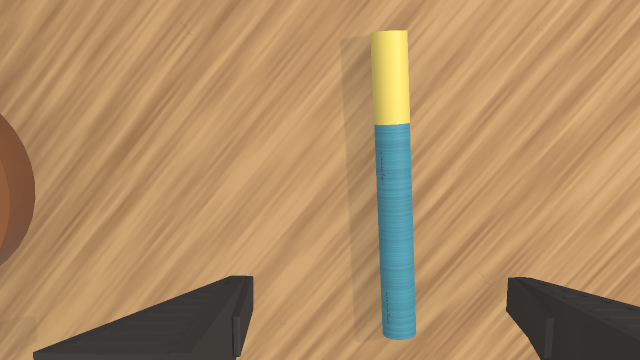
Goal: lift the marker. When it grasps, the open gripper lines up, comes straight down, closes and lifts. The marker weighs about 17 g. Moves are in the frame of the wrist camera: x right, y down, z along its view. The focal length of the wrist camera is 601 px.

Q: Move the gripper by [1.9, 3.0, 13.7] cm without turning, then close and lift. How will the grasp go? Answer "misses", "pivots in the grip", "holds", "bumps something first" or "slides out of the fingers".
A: holds

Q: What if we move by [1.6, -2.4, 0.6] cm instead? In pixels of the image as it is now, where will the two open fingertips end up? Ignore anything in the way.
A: [318, 196] and [562, 197]

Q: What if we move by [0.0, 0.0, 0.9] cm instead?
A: [257, 286] and [496, 287]

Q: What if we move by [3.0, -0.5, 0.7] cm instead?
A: [371, 267] and [613, 268]

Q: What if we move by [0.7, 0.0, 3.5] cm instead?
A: [290, 271] and [495, 272]

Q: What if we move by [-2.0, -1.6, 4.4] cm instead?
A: [207, 218] and [403, 219]
